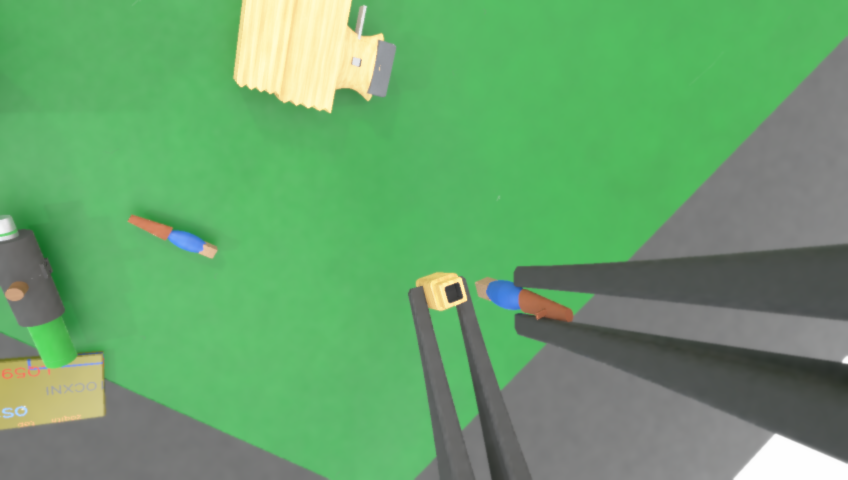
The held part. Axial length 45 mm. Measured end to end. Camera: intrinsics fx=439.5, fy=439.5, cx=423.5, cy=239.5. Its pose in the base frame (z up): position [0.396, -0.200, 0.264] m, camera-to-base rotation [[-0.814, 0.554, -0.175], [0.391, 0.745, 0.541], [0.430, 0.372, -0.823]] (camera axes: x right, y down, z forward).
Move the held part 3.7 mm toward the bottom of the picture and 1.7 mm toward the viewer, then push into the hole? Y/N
No. Tilt the held part's tail end 7° toward the top of the picture and 4° toward the viewer, pivoting on its tip. Roll it 2° clockwise, as seen from its tail end. Then make that move, and push it straight in.
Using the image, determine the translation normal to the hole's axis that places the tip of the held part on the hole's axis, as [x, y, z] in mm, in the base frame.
[3.7, 1.2, 1.2]
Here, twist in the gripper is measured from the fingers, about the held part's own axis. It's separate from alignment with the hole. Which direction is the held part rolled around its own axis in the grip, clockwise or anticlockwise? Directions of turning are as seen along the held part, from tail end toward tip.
Anticlockwise
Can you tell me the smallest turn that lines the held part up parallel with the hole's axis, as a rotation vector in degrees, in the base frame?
[8, -2, 0]
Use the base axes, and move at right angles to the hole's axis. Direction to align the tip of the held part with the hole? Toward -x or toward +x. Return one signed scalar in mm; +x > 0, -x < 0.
3.7
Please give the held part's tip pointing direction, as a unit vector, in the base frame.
[0.14, 0.26, -0.96]
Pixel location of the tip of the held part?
(482, 286)
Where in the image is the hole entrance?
(453, 292)
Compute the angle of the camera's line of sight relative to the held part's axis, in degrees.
34°
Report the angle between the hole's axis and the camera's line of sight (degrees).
26°
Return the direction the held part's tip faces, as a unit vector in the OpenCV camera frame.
[-0.42, -0.08, 0.90]
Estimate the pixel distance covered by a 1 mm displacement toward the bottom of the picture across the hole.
2.4
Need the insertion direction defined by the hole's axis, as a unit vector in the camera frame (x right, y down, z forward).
[-0.38, 0.05, 0.92]
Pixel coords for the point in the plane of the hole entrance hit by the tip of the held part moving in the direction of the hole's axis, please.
(458, 284)
